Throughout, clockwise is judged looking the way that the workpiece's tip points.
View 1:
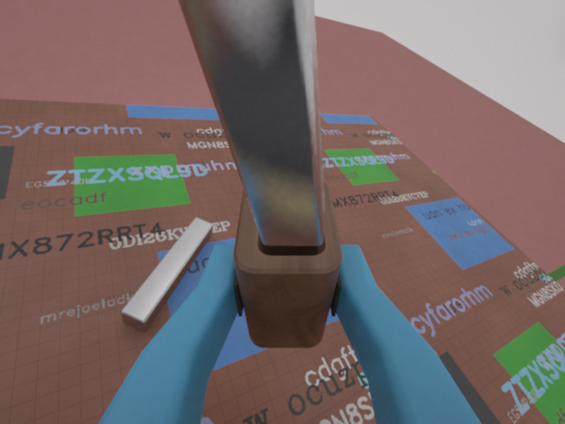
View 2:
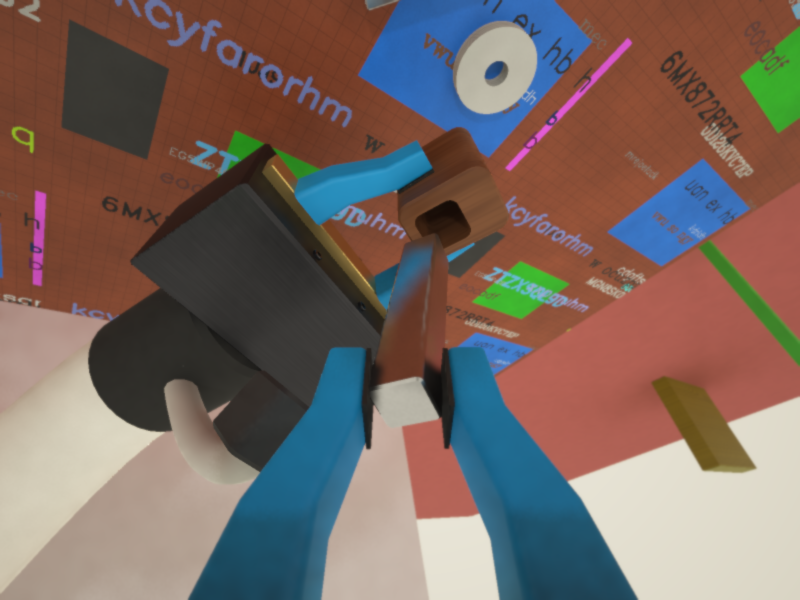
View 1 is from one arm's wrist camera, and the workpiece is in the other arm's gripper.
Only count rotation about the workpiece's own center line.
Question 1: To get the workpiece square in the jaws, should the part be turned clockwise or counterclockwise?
clockwise

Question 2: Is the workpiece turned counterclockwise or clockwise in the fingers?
counterclockwise
